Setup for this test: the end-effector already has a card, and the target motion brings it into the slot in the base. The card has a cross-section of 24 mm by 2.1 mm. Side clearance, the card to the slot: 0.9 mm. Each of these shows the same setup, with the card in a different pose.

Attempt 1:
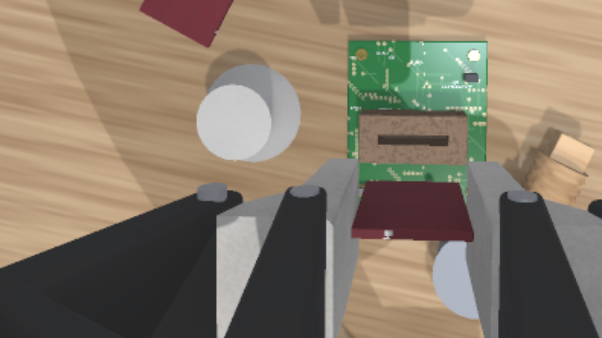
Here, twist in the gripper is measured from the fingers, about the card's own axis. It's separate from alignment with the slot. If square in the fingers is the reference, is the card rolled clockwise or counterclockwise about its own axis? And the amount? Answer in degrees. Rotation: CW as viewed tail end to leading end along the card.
0.0°
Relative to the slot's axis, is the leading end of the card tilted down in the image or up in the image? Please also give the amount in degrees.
0.0°
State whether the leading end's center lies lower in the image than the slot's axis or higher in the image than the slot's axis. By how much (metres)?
0.0000 m
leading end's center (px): [412, 184]
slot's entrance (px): [413, 140]

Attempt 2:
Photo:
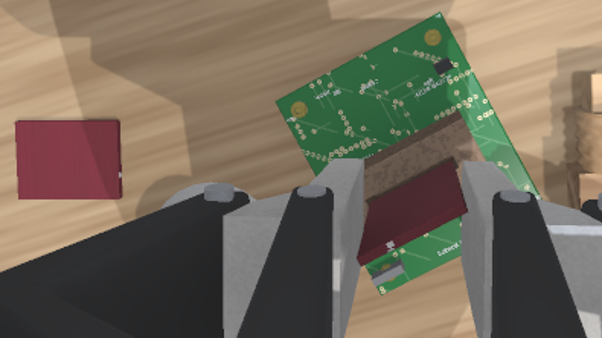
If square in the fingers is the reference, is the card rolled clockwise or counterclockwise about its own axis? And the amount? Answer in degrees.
counterclockwise, 29.0°
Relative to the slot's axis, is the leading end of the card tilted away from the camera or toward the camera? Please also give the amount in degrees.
0.0°
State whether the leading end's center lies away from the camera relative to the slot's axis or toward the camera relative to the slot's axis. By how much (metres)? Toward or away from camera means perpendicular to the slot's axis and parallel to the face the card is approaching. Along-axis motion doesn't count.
away, 0.0002 m
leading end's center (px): [412, 184]
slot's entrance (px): [411, 183]

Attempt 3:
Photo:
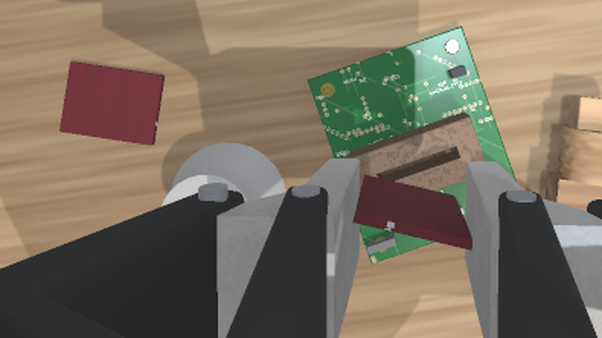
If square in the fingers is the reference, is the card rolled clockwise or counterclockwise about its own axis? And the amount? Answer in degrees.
clockwise, 12.4°
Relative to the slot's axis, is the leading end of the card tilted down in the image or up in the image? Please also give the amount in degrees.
0.0°
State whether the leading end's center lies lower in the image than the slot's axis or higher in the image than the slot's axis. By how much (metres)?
lower, 0.0011 m
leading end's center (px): [408, 188]
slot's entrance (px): [418, 165]

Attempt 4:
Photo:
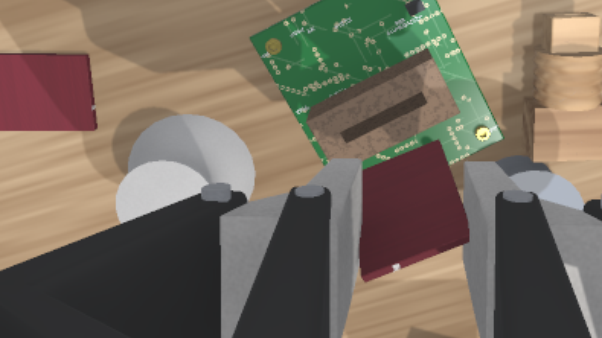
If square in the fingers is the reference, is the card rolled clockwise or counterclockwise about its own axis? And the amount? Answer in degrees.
counterclockwise, 21.3°
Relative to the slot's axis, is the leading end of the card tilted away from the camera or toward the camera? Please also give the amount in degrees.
toward, 13.5°
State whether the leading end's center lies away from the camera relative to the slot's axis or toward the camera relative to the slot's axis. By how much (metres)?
away, 0.0065 m
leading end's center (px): [396, 159]
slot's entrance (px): [383, 117]
